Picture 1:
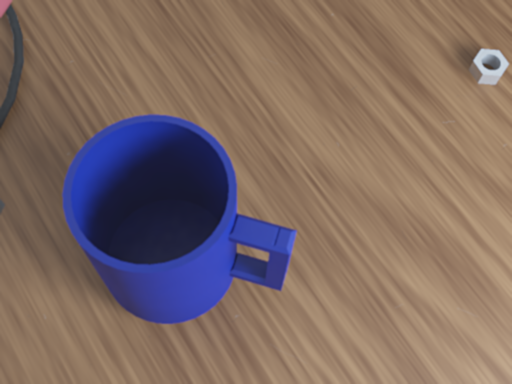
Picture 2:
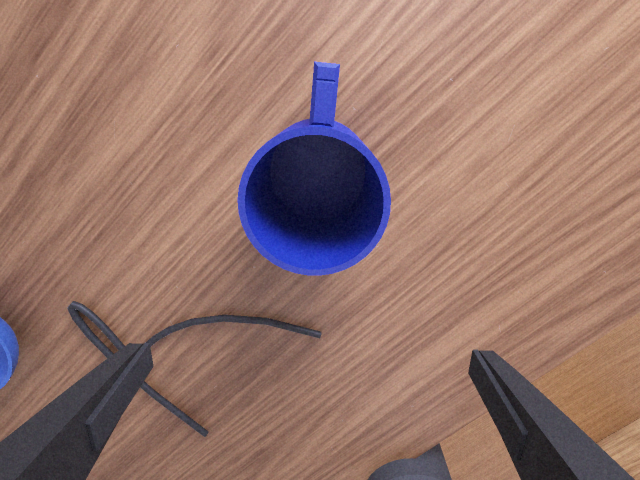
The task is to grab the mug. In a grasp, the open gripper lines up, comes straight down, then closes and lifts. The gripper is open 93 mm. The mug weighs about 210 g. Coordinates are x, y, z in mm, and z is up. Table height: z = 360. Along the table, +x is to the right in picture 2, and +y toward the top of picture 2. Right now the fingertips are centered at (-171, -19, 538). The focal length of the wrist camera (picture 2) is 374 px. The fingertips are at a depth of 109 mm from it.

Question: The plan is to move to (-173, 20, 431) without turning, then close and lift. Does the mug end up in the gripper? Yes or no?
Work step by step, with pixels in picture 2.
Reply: Open fingertips: (224, 165) and (401, 168)
Their height above the table: 71 mm
Way in: clear.
The fingers overlap it by 22 mm from their tips.
Width at the pads: 69 mm
Once gripped, the pads press on it about 20° from head-on.
Weight: about 210 g
Center of mass: (317, 173), 9 mm horizontally from the middle of where it's gripped
The pads can hold that.
Answer: Yes

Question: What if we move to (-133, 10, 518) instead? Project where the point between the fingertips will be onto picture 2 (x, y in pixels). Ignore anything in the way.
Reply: (432, 242)

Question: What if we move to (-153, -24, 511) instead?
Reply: (361, 321)
